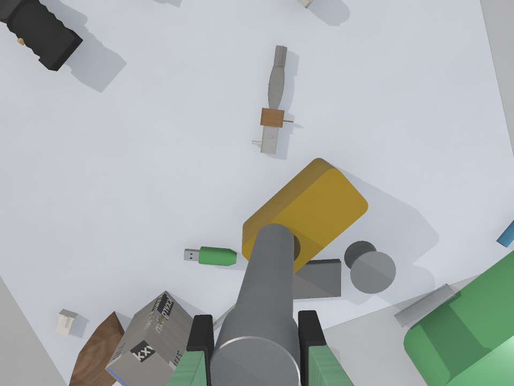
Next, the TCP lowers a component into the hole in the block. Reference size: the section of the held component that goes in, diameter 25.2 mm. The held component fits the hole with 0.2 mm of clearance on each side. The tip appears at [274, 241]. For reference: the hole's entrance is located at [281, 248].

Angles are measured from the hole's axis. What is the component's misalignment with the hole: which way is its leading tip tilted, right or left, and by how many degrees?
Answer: Right, 7.5 degrees
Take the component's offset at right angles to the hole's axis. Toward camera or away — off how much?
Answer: 7.4 mm toward the camera.
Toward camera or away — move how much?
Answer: 7.4 mm away from the camera.
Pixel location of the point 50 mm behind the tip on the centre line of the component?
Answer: [269, 277]
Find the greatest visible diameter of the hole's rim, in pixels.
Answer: 38 px
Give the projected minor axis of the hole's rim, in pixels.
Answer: 35 px
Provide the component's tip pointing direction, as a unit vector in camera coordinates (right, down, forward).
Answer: [0.11, -0.24, 0.96]
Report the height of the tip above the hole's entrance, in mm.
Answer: 4.2 mm
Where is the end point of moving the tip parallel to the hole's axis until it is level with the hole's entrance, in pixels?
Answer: [274, 239]
